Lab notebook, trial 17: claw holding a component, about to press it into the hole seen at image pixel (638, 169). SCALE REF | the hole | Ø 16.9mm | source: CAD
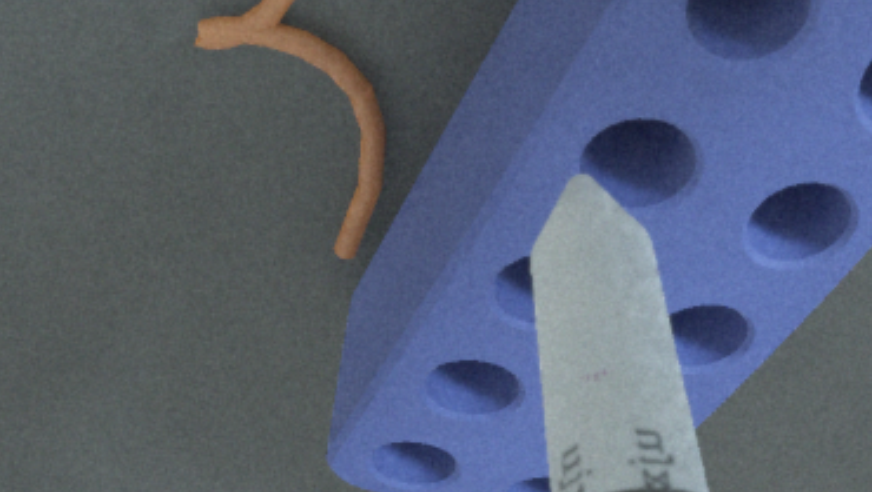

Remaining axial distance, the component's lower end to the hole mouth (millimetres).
11.0 mm

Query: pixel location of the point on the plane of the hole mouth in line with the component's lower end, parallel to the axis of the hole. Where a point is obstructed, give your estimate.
(576, 133)

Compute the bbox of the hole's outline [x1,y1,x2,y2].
[580, 122, 696, 212]

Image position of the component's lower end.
(581, 185)

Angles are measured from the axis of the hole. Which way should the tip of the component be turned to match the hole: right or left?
Right

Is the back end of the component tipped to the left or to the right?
right

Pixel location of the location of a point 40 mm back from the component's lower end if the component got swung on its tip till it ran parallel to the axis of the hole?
(604, 445)

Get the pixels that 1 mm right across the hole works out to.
7.0

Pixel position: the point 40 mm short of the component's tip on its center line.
(621, 444)

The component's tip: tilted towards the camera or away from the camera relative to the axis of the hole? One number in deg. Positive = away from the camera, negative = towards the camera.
-1

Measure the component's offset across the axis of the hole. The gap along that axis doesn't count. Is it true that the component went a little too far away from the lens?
No
